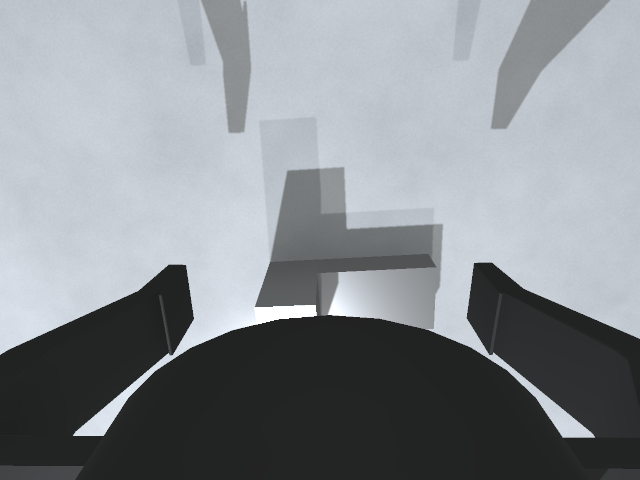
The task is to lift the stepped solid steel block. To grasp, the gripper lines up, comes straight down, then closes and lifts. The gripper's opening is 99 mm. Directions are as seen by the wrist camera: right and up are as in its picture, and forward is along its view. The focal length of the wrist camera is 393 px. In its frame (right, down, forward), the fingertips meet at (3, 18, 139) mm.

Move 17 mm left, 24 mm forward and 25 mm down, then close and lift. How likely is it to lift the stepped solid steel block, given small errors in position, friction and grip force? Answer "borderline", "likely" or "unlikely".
borderline

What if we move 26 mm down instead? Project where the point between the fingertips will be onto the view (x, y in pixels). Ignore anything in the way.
(329, 365)

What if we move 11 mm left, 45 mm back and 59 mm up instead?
(289, 70)
